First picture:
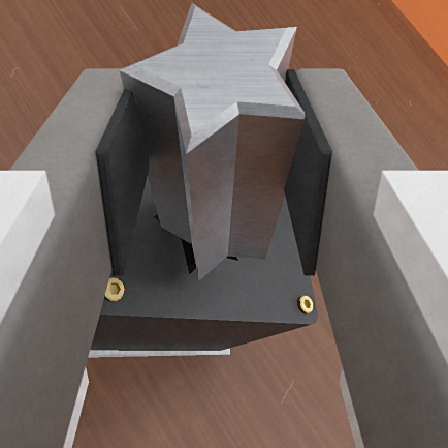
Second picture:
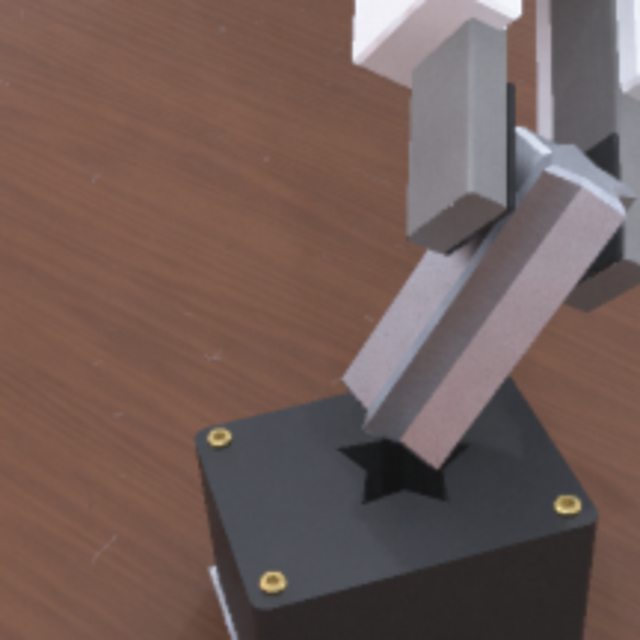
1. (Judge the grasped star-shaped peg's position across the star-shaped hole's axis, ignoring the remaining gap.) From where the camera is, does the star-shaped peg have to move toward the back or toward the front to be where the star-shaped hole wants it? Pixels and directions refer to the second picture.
front
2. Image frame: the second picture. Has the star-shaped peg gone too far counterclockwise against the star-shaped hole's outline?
No
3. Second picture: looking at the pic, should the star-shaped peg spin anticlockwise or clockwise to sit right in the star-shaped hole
anticlockwise
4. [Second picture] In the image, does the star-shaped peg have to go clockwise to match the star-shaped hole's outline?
No.
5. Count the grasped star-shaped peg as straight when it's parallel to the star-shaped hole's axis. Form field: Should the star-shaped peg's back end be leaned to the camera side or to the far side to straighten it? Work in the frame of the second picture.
The back end should be leaned 13° to the camera side.
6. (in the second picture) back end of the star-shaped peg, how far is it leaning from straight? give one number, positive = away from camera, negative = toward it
+13°
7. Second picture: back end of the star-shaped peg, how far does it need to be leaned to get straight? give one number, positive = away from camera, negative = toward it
-13°
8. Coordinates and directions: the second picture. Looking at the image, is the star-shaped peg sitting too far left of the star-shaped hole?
Yes
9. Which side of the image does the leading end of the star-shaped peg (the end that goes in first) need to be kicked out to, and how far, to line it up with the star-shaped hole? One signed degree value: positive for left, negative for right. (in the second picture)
-33°
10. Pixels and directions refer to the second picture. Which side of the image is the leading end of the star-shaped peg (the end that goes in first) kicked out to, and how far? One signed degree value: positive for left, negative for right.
33°
